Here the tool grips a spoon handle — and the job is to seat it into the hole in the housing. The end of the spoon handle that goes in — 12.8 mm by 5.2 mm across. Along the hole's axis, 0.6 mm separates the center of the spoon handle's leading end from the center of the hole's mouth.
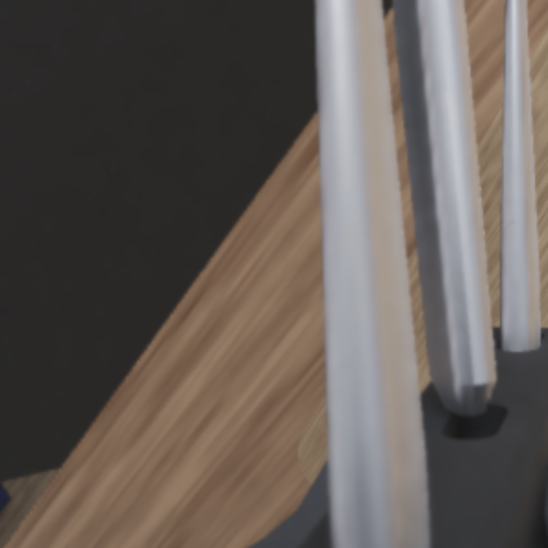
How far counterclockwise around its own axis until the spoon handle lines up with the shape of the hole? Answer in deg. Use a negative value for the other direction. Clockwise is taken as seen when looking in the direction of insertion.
-31
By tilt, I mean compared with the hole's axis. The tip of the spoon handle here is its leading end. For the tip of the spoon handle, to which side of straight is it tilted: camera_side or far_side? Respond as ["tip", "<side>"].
["tip", "camera_side"]
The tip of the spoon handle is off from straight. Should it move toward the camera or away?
away
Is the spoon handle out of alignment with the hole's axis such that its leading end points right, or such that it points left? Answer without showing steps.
right
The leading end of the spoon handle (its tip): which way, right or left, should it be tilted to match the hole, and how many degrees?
Left, 3°
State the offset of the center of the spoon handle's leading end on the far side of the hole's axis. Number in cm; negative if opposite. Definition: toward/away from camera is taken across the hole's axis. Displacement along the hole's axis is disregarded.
0.28
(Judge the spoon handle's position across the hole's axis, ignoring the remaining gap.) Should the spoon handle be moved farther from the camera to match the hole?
No
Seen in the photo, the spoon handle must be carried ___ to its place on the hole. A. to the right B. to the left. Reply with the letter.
A
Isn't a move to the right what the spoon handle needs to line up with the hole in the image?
Yes
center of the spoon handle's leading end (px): [464, 409]
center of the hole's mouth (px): [475, 420]
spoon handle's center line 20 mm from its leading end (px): [448, 237]
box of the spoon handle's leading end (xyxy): [445, 404, 485, 415]
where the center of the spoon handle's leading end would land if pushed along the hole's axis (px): [465, 414]
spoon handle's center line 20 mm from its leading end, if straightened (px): [459, 238]
